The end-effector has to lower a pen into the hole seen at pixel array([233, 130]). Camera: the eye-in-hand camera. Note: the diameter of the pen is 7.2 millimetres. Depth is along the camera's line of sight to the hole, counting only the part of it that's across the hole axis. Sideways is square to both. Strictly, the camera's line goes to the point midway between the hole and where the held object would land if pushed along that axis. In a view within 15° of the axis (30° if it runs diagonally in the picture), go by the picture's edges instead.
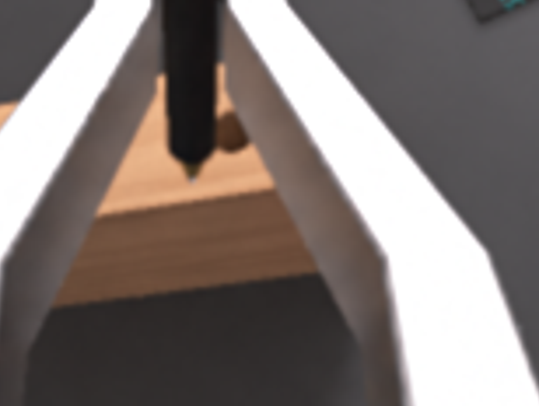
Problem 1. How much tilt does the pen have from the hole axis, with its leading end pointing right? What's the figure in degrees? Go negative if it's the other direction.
-21

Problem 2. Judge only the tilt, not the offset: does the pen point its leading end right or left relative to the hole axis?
Left

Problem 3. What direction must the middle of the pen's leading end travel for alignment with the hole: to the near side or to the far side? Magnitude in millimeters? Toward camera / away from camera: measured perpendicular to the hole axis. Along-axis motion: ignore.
11.6 mm to the far side

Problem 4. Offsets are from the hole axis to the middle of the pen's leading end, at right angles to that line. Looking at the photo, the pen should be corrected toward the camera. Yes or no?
No

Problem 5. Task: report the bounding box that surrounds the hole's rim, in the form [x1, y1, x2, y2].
[211, 109, 256, 153]

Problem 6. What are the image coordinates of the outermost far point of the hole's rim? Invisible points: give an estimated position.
(220, 115)

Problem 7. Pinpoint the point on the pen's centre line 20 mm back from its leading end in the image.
(191, 103)

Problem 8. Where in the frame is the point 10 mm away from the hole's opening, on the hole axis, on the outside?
(213, 104)

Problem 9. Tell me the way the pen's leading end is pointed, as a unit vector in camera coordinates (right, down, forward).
[0.00, 0.69, 0.72]

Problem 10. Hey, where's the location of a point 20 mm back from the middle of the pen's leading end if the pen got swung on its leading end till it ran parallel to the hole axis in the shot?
(140, 124)

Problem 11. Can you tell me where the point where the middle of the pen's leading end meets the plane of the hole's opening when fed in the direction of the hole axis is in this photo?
(226, 219)
